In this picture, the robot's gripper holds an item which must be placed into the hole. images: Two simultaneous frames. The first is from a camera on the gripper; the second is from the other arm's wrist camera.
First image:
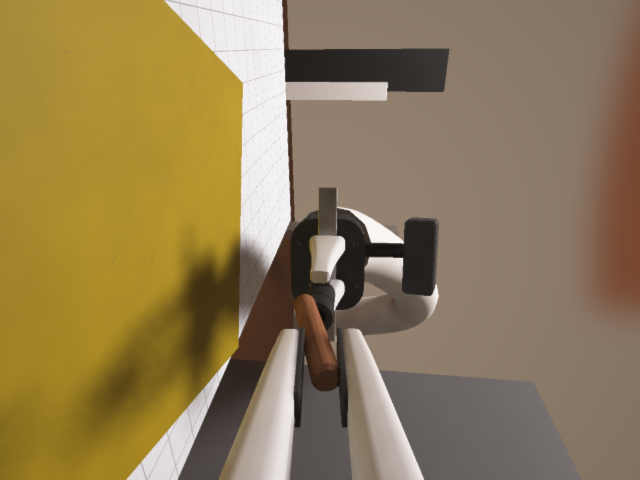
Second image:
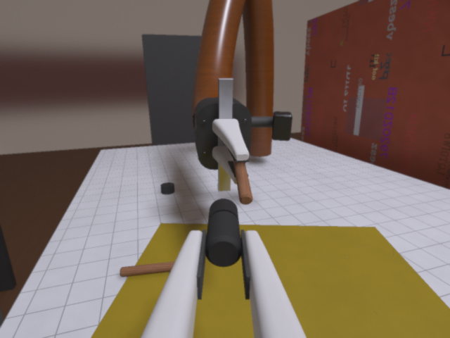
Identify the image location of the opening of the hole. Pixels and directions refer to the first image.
(316, 318)
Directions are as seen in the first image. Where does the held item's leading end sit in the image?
(304, 303)
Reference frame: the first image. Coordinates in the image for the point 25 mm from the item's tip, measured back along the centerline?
(311, 327)
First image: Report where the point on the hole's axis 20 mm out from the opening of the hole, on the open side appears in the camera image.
(312, 334)
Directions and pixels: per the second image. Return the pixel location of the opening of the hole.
(223, 211)
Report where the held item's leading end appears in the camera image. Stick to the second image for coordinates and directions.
(246, 200)
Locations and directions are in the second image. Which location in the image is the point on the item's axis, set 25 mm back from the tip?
(242, 179)
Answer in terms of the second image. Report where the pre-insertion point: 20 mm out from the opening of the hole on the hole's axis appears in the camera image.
(223, 196)
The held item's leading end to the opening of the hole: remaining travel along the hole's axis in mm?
22.2 mm
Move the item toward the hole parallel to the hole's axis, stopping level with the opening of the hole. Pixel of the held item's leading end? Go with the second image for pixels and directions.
(249, 216)
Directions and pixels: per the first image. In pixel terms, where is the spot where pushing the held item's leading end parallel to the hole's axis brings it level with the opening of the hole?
(309, 288)
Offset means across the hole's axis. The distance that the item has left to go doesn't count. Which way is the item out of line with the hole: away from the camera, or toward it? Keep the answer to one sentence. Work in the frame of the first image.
It is out of line toward the camera.
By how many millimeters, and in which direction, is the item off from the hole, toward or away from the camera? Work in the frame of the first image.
13.8 mm toward the camera
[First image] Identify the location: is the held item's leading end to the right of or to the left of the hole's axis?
Left
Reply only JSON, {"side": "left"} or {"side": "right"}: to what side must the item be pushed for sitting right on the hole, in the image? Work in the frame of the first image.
{"side": "right"}
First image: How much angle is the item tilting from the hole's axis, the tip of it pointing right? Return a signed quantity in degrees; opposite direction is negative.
-13
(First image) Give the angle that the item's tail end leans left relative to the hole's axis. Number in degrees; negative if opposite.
-13
